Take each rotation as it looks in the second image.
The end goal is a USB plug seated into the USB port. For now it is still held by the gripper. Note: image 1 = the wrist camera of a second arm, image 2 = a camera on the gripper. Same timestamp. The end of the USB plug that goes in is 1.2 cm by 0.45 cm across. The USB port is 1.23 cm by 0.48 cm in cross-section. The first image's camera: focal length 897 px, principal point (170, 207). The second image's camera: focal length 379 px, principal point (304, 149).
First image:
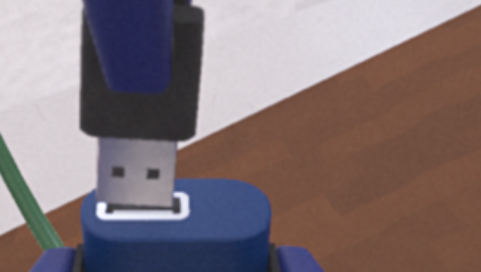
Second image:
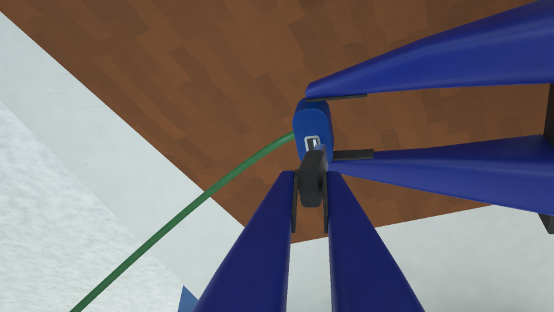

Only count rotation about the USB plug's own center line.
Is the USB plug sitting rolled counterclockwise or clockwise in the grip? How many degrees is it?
9 degrees counterclockwise

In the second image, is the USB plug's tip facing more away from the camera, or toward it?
away

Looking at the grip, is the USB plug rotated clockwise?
no
